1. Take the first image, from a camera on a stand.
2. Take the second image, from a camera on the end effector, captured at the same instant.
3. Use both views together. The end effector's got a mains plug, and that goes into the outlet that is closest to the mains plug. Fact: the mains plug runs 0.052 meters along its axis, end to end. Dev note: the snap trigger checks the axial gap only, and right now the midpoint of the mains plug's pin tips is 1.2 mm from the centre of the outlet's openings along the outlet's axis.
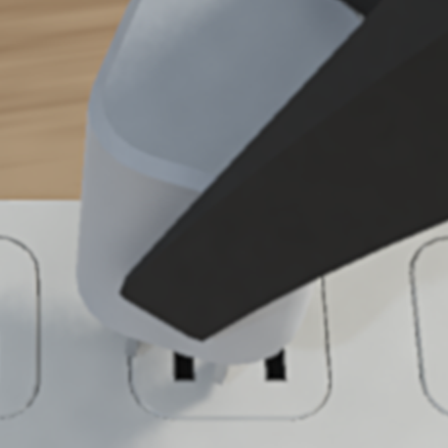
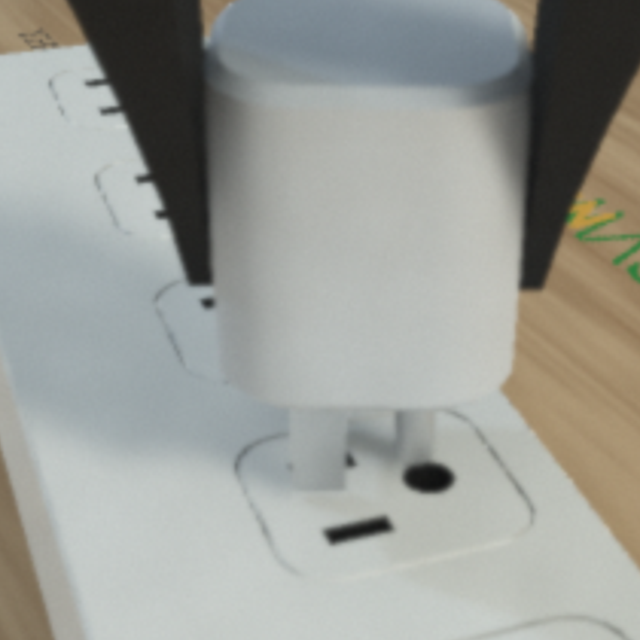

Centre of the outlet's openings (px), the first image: [227, 325]
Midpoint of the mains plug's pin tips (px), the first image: [191, 323]
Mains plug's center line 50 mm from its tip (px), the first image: [234, 85]
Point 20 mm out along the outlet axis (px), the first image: [244, 241]
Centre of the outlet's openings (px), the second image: [381, 487]
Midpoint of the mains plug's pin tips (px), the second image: [364, 455]
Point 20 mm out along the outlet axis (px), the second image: [384, 341]
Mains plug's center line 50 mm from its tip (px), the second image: [368, 53]
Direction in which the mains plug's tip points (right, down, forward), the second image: [-0.01, 0.84, 0.55]
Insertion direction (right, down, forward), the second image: [-0.01, 0.84, 0.55]
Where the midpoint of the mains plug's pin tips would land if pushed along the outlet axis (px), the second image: [363, 463]
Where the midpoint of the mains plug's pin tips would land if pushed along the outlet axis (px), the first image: [191, 328]
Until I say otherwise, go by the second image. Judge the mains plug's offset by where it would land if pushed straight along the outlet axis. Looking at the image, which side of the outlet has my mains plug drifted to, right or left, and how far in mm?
Left, 2 mm
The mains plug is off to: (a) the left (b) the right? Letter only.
a
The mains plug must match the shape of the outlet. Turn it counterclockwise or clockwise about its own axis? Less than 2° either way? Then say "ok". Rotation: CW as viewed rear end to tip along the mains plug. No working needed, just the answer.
Counterclockwise
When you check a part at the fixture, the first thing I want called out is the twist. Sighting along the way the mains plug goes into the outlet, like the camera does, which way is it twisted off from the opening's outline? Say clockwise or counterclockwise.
clockwise
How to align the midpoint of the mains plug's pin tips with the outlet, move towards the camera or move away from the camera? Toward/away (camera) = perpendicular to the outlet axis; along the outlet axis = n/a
Towards
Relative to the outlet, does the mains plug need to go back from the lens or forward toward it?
Forward toward the lens, 5 mm.
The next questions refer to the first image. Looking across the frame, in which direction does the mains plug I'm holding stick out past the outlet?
To the left.
